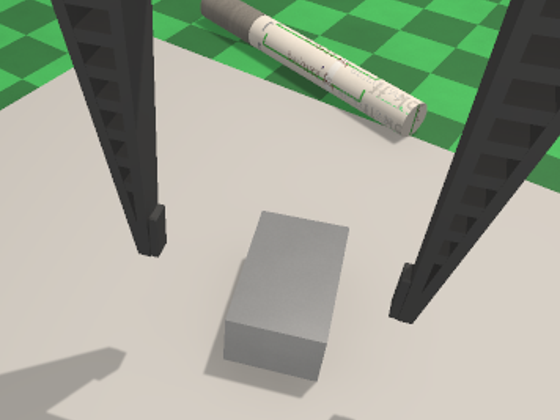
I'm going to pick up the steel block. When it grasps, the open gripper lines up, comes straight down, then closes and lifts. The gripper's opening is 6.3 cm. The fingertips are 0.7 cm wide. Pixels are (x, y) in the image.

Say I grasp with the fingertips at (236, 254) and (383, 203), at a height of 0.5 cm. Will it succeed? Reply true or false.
false
